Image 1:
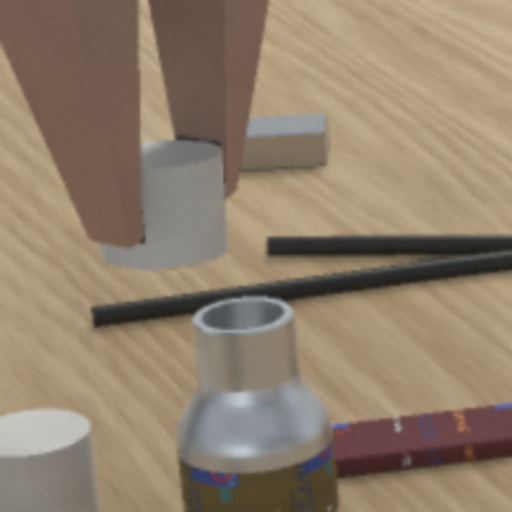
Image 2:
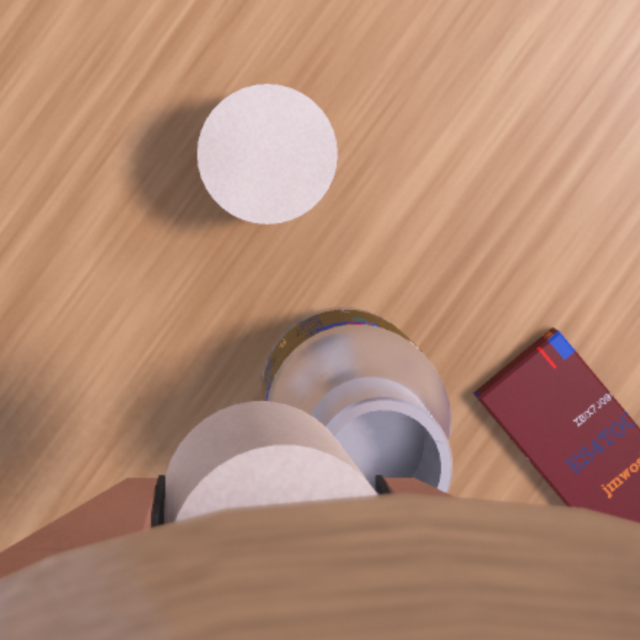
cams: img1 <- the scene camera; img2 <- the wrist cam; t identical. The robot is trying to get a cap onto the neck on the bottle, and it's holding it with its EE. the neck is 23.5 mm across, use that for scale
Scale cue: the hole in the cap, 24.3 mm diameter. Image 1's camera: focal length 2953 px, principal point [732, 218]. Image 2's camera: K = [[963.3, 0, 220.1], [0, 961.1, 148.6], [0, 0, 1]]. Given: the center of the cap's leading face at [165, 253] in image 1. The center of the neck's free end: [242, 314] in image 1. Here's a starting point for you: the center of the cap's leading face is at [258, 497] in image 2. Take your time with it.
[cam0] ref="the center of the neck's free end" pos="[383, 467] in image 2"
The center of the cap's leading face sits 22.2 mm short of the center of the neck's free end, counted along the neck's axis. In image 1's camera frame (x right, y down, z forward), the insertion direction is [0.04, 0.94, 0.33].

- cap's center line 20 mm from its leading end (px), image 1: [159, 166]
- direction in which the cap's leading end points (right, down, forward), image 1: [0.02, 0.97, 0.25]
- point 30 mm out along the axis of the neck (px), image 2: [421, 540]
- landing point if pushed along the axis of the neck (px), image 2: [253, 449]
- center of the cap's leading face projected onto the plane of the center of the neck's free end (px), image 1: [175, 345]
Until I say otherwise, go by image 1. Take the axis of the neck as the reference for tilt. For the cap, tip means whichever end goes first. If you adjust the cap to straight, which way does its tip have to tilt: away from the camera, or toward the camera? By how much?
Away from the camera, 5 degrees
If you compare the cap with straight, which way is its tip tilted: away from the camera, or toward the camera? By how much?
Toward the camera, 5 degrees
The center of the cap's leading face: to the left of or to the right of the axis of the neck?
left
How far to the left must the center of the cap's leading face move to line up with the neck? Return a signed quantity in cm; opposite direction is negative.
-1.59
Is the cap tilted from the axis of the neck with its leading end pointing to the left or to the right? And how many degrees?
left, 2°
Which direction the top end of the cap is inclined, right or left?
It is inclined to the right.
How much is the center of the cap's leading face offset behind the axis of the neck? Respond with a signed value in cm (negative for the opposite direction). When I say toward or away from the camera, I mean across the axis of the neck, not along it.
-1.52
